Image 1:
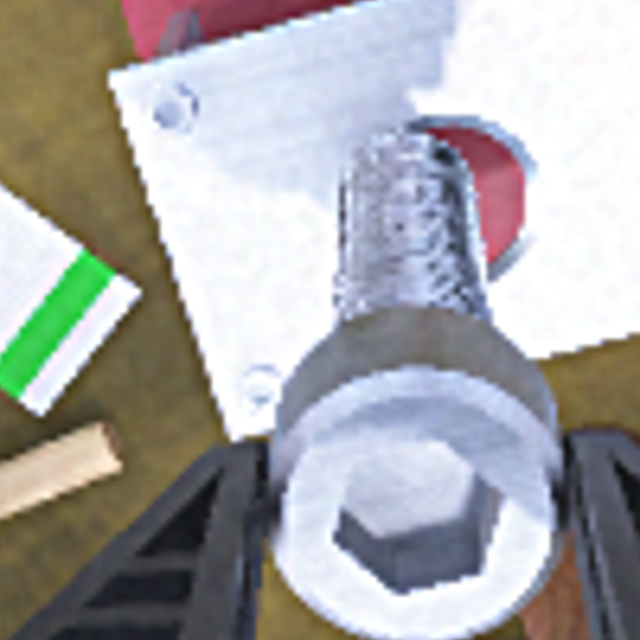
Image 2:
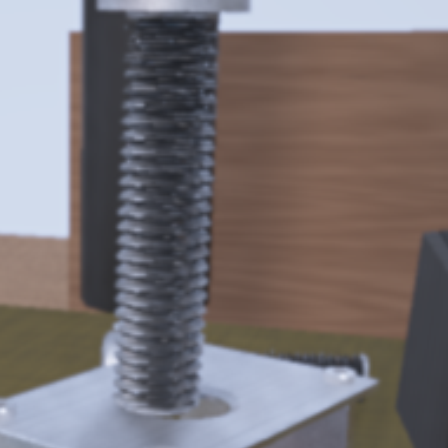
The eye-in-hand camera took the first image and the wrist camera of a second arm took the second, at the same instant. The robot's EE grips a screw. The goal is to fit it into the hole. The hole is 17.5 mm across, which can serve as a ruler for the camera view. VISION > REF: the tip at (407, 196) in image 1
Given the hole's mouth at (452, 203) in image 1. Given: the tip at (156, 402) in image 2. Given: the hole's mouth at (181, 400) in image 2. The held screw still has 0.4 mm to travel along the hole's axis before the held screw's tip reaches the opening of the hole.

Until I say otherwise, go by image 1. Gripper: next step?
Move the screw 5 mm right and 1 mm farther from the camera. Then push it straight in.
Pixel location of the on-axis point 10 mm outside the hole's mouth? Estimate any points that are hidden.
(455, 229)
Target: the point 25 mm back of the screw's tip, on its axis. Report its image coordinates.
(410, 271)
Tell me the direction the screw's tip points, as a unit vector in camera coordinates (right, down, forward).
[-0.01, -0.41, 0.91]
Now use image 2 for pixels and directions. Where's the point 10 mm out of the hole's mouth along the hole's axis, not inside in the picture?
(183, 347)
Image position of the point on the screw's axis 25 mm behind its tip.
(162, 265)
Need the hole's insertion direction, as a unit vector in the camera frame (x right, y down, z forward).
[0.00, 0.97, 0.24]
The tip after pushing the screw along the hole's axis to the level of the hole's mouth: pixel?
(156, 404)
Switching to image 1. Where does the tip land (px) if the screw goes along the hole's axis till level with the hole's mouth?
(407, 195)
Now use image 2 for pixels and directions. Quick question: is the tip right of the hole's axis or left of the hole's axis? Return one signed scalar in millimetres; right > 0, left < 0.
-5
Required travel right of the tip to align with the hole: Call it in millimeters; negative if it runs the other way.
5
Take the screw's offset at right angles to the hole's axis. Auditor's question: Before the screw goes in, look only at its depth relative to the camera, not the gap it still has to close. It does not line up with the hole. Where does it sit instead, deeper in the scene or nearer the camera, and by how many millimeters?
Nearer the camera, 3 mm
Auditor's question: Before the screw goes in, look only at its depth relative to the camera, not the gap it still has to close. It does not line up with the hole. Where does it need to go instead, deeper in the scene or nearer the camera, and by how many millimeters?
Deeper in the scene, 3 mm
